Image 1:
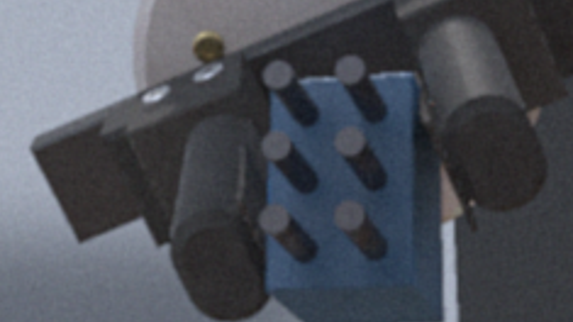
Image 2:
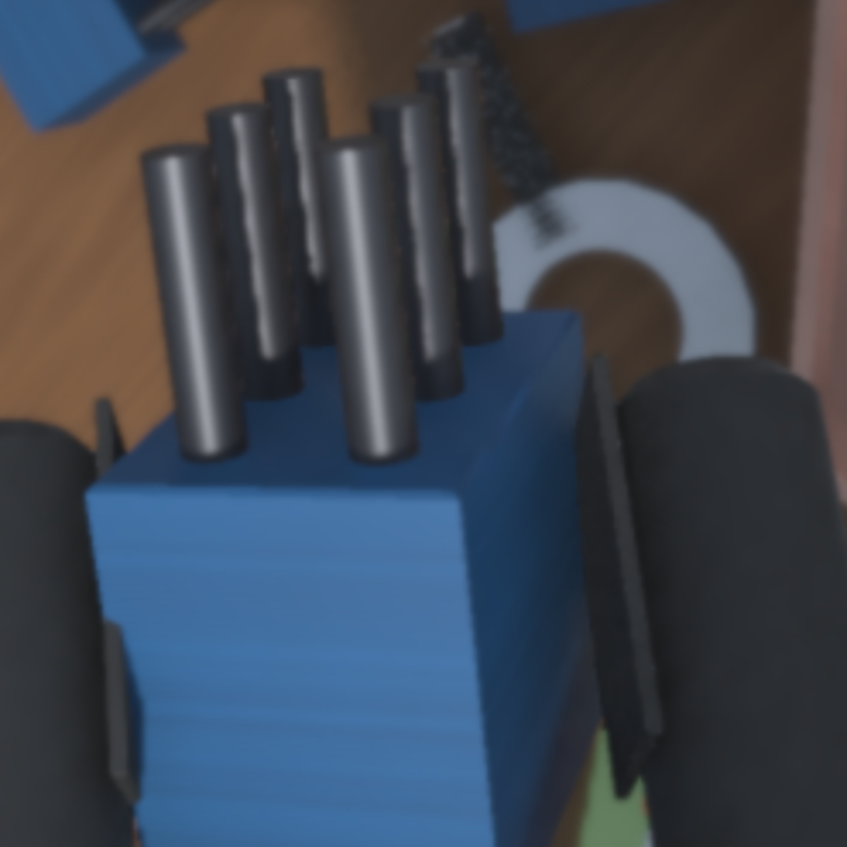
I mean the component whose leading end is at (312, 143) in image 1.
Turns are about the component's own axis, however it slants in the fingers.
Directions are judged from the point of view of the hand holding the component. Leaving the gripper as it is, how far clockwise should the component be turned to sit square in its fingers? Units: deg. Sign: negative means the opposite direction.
20
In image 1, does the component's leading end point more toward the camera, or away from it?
toward
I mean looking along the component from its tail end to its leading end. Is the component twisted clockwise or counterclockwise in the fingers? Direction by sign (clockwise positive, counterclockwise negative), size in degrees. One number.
-20
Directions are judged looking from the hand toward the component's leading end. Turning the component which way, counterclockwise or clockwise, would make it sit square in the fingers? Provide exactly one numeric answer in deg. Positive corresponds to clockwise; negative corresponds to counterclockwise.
20
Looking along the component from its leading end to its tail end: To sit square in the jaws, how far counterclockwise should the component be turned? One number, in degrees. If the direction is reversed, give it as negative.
20
